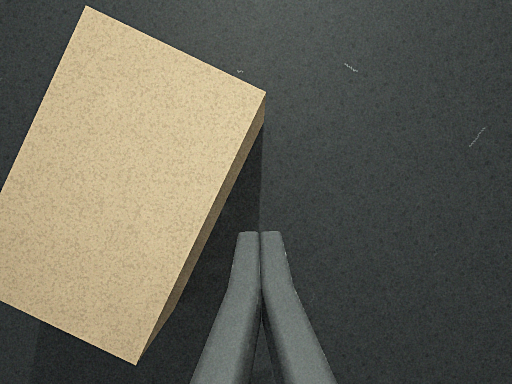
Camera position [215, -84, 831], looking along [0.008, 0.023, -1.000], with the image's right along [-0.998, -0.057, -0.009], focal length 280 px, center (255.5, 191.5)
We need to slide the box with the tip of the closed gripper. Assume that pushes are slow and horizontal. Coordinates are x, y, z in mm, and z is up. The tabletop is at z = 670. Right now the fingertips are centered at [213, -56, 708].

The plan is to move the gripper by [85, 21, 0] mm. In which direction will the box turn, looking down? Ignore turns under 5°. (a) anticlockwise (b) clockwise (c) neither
b

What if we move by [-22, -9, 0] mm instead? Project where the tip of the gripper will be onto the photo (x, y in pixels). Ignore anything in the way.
[311, 233]

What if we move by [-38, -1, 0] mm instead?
[346, 253]
